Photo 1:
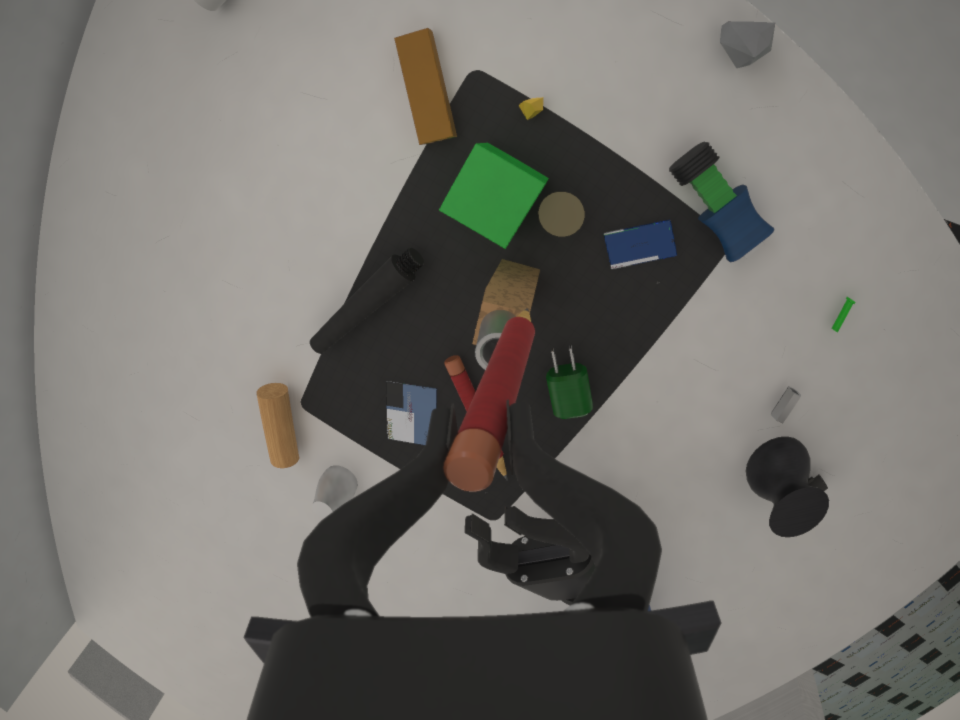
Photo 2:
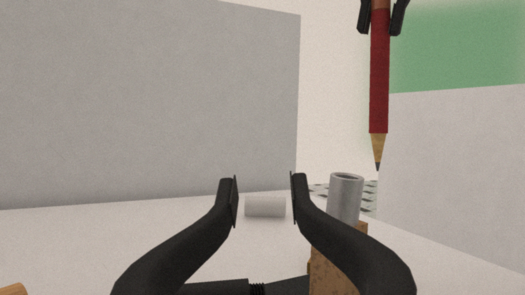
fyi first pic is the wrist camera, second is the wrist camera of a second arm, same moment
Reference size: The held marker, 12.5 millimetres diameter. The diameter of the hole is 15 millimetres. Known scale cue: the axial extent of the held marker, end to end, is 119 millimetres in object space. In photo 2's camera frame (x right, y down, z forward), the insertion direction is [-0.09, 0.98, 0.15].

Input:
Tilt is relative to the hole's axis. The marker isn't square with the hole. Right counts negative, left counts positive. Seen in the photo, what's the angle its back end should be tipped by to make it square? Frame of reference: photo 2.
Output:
-7°
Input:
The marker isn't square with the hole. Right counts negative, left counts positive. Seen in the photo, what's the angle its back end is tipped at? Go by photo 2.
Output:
7°
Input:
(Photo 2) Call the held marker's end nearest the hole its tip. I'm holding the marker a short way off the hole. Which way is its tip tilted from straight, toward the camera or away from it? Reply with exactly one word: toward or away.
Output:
toward
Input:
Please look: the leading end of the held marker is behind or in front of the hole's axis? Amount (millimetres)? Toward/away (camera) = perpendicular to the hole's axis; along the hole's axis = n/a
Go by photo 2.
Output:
Behind, 20 mm
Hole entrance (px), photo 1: (497, 354)
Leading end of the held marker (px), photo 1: (527, 309)
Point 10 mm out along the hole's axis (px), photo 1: (496, 363)
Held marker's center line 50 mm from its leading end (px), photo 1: (510, 355)
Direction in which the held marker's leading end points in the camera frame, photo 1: [0.20, -0.44, 0.88]
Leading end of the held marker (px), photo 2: (377, 171)
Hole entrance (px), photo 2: (347, 175)
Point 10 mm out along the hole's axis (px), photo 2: (349, 160)
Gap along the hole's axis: 2 mm
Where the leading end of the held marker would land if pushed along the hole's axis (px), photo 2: (377, 174)
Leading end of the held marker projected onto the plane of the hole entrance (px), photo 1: (527, 307)
